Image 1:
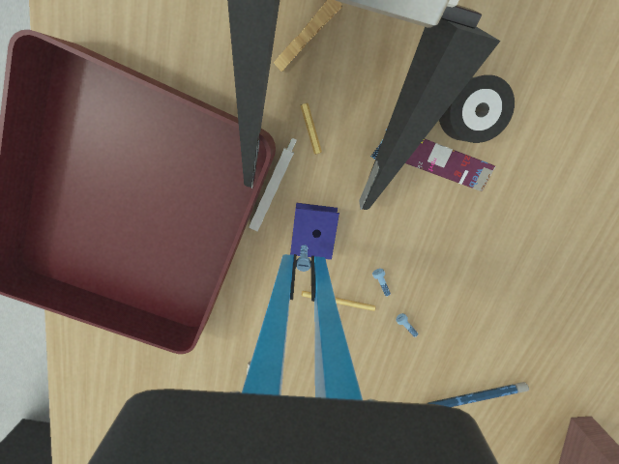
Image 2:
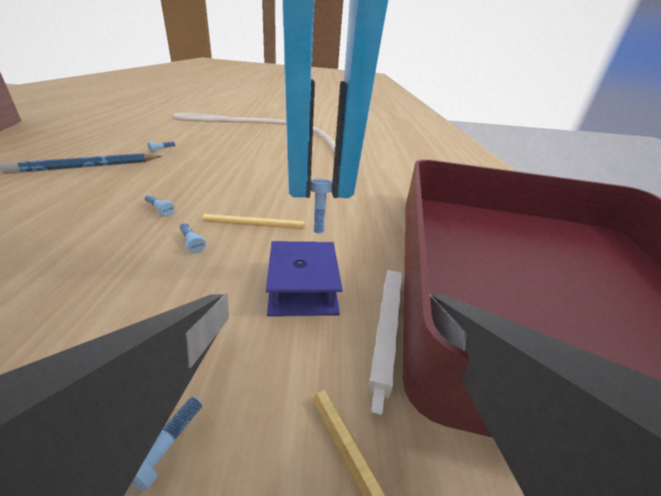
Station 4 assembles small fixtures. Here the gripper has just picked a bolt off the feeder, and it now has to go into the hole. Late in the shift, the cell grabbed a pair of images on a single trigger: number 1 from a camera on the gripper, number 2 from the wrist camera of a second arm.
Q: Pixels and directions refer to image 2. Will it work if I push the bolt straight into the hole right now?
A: No. Swing the bolt's rear end 6 degrees towards the camera, pivoting on its tip. Shift the bolt 7.7 mm left and 6.8 mm towards the camera. Then push it straight in.
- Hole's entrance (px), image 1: [316, 233]
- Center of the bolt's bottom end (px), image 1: [304, 247]
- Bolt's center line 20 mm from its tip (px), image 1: [303, 263]
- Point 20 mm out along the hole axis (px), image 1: [317, 244]
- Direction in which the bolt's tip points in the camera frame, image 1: [0.01, -0.44, 0.90]
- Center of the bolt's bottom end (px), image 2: [318, 231]
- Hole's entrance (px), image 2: [300, 263]
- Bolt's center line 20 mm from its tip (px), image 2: [321, 187]
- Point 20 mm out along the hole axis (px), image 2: [301, 225]
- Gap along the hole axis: 13.2 mm
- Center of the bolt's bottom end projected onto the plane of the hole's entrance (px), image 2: [317, 255]
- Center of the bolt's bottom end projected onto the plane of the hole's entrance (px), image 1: [304, 240]
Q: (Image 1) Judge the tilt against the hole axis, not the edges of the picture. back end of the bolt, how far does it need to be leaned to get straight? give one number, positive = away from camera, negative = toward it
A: -6°
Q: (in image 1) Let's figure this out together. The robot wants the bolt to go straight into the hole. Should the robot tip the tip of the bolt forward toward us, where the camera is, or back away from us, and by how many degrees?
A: Back away from us, 6 degrees.
